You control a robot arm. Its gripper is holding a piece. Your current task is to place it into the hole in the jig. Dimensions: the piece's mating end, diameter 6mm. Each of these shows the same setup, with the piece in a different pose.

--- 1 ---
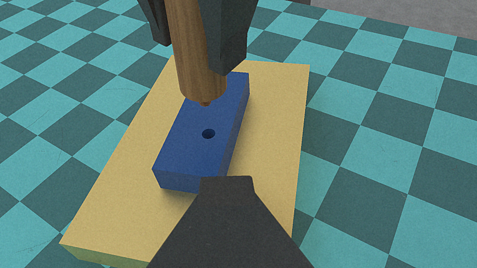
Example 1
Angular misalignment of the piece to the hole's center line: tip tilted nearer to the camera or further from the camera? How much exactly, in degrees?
further, 4.3 degrees

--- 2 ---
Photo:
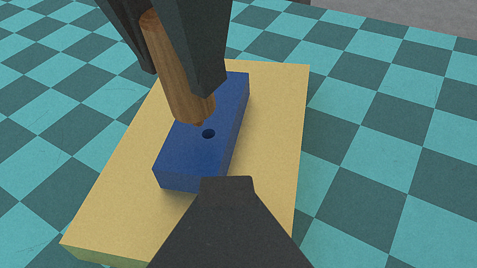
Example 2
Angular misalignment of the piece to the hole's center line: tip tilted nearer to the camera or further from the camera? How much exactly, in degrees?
further, 0.9 degrees

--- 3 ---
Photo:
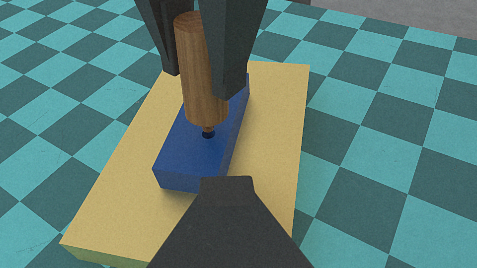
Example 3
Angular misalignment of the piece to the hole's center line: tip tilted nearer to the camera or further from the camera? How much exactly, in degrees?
nearer, 3.4 degrees

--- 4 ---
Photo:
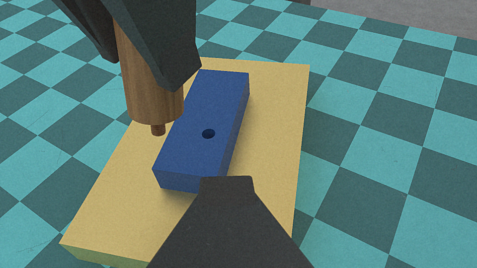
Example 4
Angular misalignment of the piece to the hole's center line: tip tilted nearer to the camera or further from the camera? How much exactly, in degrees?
nearer, 8.5 degrees

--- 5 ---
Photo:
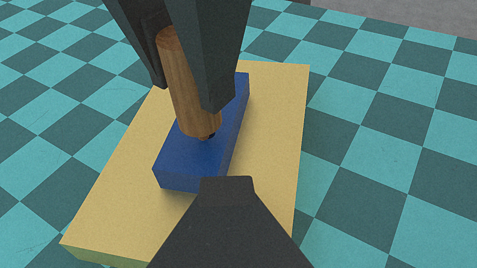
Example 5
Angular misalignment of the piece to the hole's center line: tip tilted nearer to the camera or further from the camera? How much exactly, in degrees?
nearer, 0.8 degrees

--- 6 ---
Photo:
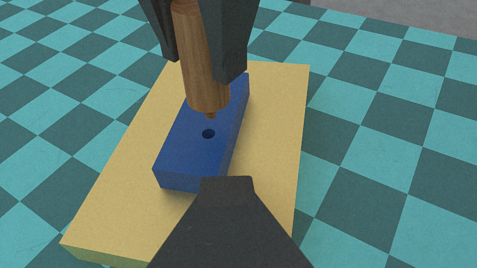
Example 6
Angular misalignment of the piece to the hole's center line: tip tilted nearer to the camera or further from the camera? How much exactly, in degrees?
nearer, 2.4 degrees

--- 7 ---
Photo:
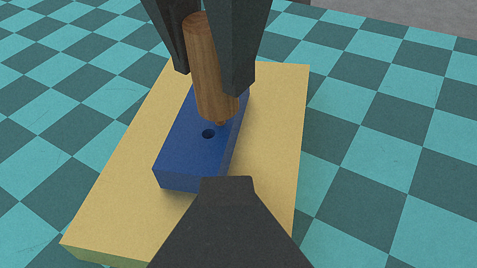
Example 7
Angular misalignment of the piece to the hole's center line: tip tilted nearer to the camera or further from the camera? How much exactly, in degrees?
nearer, 0.5 degrees

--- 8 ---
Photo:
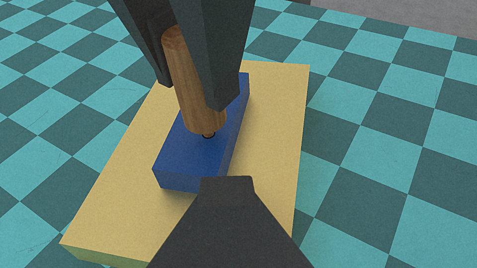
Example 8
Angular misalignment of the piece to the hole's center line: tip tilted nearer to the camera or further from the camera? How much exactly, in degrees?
0.0 degrees
